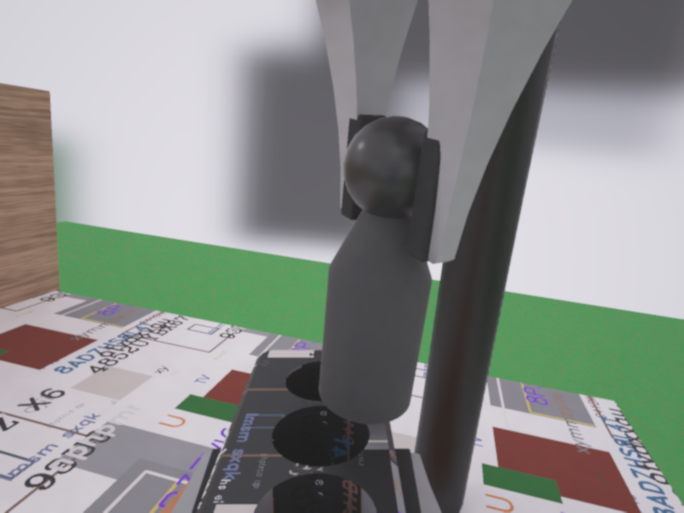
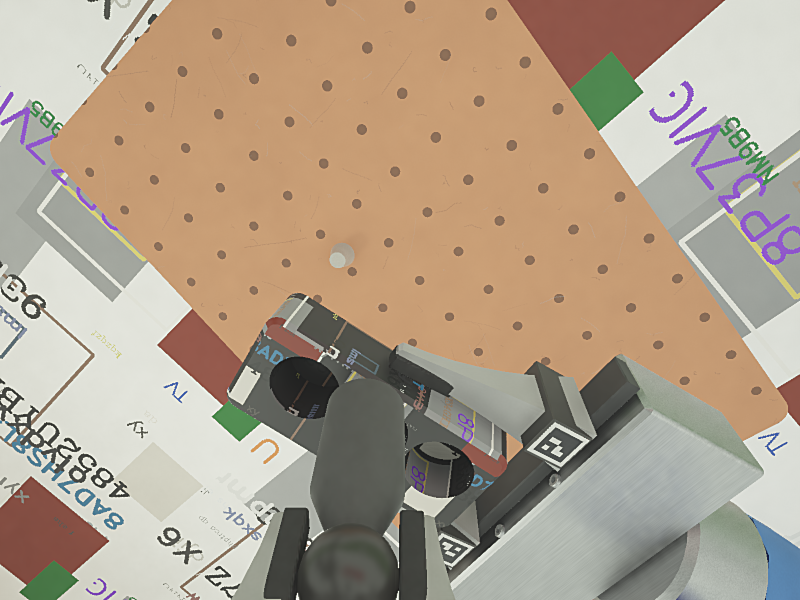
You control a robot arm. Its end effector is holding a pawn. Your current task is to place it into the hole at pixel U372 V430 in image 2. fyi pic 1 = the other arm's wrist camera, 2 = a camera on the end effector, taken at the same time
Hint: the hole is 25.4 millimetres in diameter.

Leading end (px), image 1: (364, 392)
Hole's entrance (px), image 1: (320, 432)
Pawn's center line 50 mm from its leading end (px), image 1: (387, 217)
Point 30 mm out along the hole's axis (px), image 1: (319, 325)
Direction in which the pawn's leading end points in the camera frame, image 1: [-0.09, 0.92, 0.38]
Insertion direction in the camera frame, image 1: [0.00, 0.97, 0.24]
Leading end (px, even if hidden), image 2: (366, 410)
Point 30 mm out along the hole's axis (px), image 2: (350, 493)
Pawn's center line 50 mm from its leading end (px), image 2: (353, 536)
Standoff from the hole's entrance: 7.3 mm
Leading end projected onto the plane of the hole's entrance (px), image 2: (370, 397)
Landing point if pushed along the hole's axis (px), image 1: (364, 416)
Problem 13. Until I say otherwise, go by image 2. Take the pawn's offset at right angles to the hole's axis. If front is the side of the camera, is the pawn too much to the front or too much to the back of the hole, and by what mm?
Too much to the front, 13.1 mm.
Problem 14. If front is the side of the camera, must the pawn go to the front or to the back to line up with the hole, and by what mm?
To the back, 13.1 mm.
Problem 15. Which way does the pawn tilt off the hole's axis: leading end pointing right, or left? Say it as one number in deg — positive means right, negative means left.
-9
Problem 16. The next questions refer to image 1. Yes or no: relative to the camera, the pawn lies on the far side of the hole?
Yes
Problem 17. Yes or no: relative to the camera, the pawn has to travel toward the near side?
Yes
